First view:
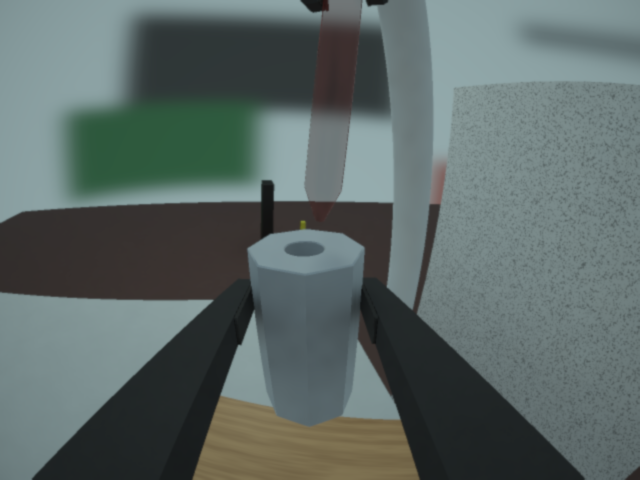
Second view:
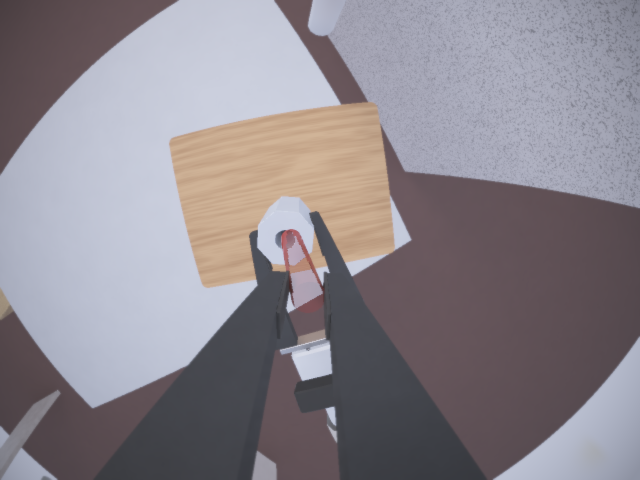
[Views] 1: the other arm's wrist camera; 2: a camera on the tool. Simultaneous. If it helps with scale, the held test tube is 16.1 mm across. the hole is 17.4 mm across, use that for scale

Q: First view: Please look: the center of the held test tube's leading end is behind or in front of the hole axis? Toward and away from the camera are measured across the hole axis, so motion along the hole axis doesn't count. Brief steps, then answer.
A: The first view: tip at (319, 220), hole at (304, 248)
The second view: tip at (289, 234), hole at (285, 240)
Let g be the gap along the axis, d the offset away from the first view's camera, and s the offset to the right in the first view
s ≈ 6.8 mm
In the first view it looks 12.2 mm out along the axis: 0.93 g + 0.37 d - 0.01 s = 12.2
In the second view it looks -5.3 mm out along the axis: 0.28 g - 0.85 d - 0.46 s = -5.3
Solving: g = 10.8 mm, d = 6.1 mm
Final answer: behind
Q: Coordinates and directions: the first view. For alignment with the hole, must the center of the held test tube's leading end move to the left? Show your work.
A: Tip at (319, 220), hole at (304, 248)
Gap along the axis ≈ 10.8 mm
Pushed straight in, it lands at (319, 243)
Its miss has a component of 15.3 px to the right
Scale that way ≈ 2.25 px/mm
Offset = 15.3 / 2.25 = 6.8 mm
Final answer: yes
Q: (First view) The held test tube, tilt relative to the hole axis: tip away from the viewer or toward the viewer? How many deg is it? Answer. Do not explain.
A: away, 2 deg
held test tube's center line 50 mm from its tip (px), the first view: (331, 105)
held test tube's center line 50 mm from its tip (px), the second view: (295, 253)
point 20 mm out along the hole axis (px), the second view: (283, 246)
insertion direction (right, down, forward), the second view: [-0.05, -0.26, 0.96]
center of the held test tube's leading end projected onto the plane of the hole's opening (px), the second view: (290, 231)
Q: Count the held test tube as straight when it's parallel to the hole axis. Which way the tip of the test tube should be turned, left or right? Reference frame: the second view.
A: It should be turned to the right.
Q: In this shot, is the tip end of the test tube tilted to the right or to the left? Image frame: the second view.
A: It's tilted to the left.
